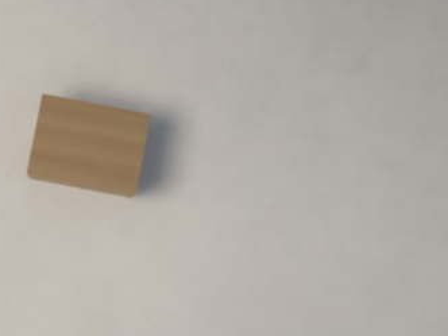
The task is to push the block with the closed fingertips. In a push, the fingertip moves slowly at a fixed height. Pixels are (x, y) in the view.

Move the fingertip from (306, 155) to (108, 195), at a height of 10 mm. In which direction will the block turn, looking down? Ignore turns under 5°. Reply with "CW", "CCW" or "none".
CW
